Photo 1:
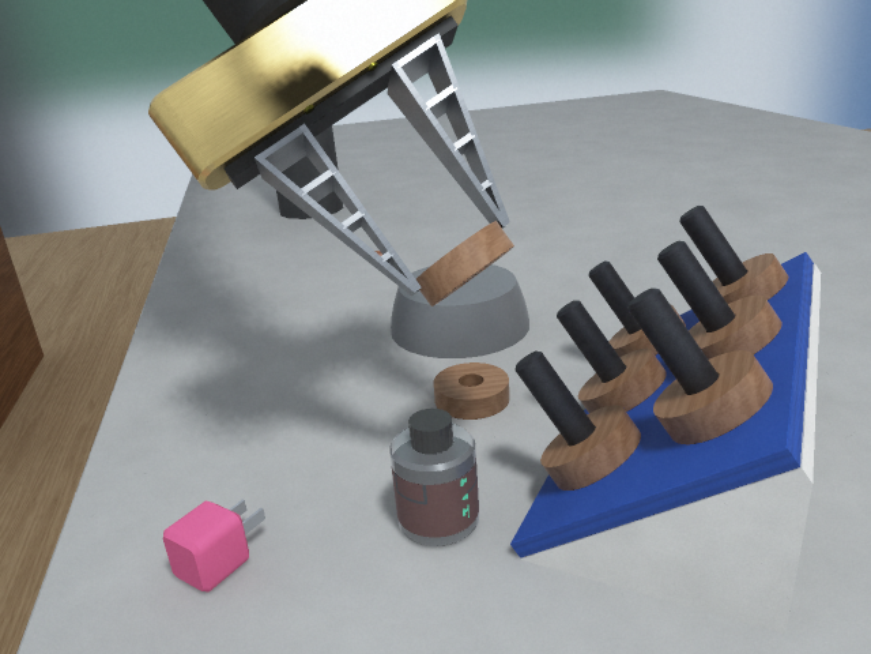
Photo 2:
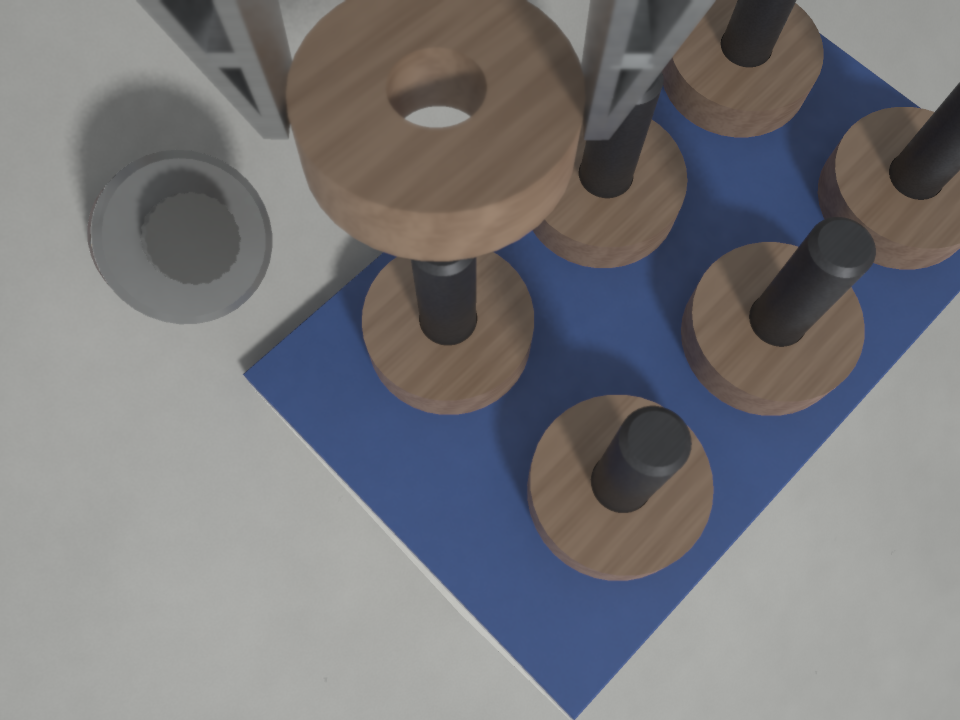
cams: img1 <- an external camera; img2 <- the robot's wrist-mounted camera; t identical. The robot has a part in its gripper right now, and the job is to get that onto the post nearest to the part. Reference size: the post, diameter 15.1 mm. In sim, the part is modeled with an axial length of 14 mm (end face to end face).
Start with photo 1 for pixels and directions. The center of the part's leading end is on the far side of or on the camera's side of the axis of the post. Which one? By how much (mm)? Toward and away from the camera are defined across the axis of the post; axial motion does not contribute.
Camera's side, 4 mm
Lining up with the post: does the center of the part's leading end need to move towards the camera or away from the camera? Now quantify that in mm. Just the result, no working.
Away, 4 mm
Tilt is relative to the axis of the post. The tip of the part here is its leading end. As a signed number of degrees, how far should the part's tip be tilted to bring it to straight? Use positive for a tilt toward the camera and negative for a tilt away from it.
-5°
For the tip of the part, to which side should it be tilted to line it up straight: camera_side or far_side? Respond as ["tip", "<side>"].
["tip", "far_side"]
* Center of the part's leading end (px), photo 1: [473, 276]
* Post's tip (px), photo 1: [526, 358]
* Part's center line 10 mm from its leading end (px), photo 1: [460, 259]
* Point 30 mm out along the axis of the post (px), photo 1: [488, 306]
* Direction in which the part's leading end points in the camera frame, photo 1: [0.59, 0.81, 0.00]
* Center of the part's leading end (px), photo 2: [438, 143]
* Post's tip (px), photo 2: [442, 241]
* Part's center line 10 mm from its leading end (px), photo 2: [437, 103]
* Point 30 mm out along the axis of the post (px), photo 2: [437, 169]
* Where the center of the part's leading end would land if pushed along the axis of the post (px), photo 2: [446, 260]
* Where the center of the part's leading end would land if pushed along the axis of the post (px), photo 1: [530, 357]
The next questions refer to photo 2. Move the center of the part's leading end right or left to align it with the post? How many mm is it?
Left, 1 mm
